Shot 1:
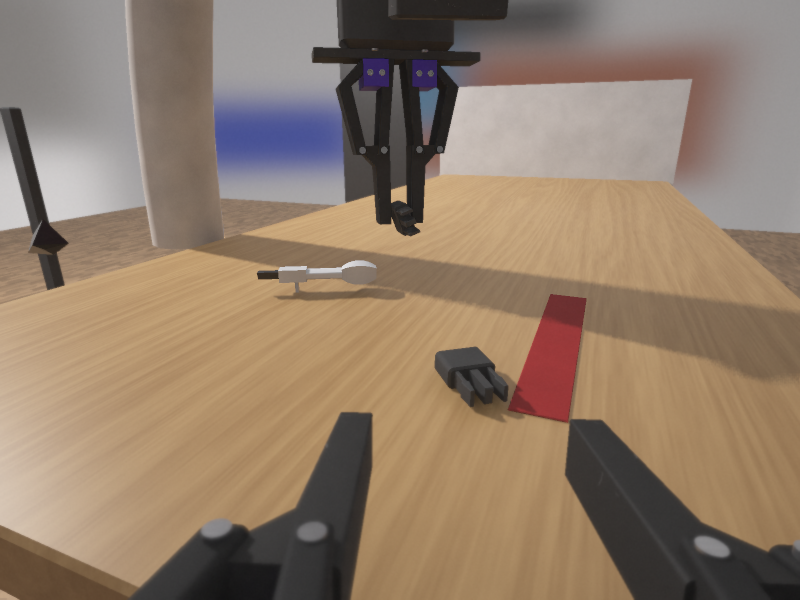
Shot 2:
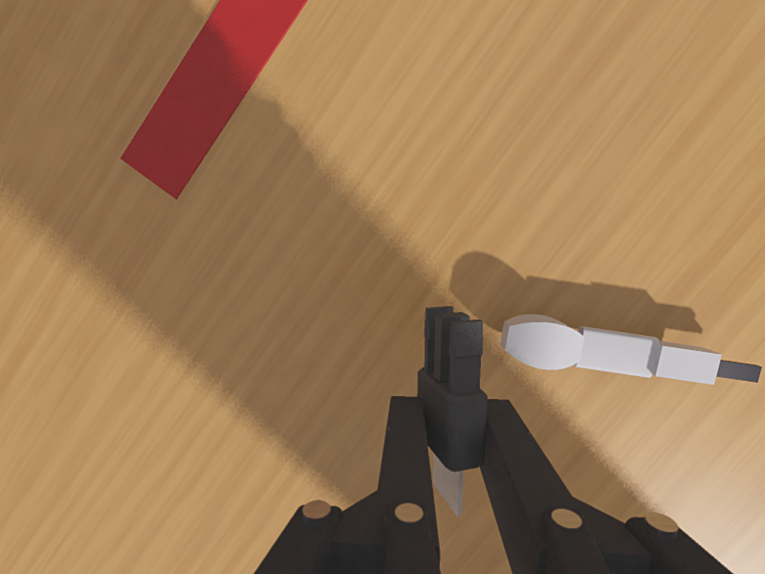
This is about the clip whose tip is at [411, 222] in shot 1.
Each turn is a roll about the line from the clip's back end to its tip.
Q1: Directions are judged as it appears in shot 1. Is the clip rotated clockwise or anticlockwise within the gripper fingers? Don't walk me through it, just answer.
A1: Anticlockwise
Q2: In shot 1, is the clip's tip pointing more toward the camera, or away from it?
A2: Toward
